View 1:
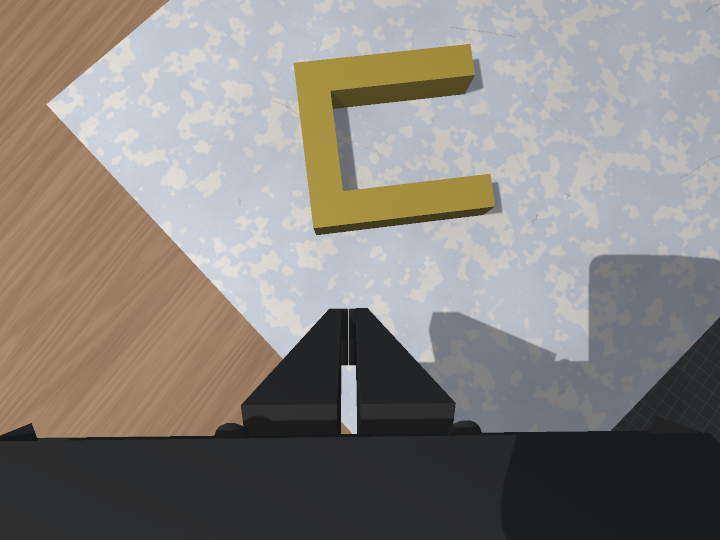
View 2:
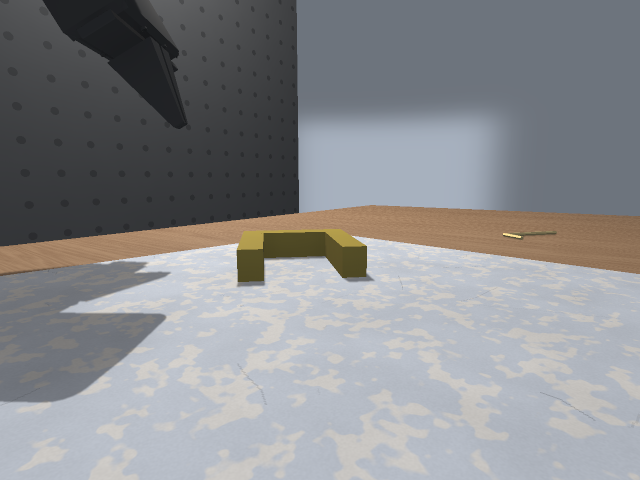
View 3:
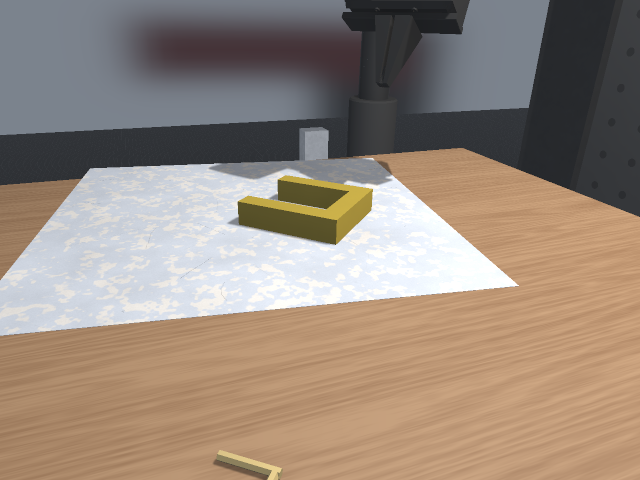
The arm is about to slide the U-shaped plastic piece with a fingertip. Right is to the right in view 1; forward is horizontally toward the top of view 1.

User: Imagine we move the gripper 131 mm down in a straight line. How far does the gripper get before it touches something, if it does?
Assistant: About 98 mm
